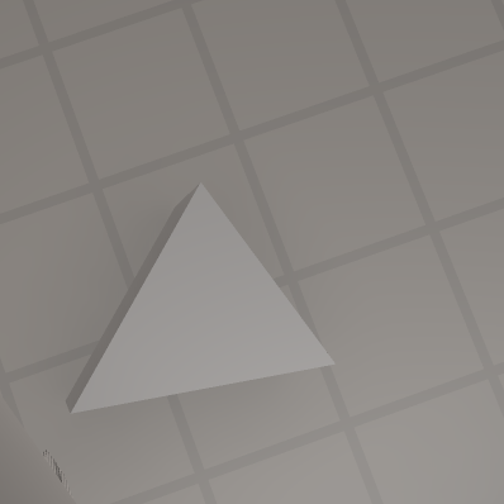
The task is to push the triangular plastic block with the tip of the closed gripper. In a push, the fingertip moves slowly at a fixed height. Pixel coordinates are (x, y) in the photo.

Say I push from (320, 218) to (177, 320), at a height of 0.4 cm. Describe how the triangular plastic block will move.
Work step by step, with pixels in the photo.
In the photo, it goes mostly left.
The center of mass is at (188, 320). Projected to the push's height, it's at (178, 321).
The push's line passes through the center of mass.
Pushing left, through the center of mass, slides it with almost no turn.
Answer: It slides along with almost no turn.
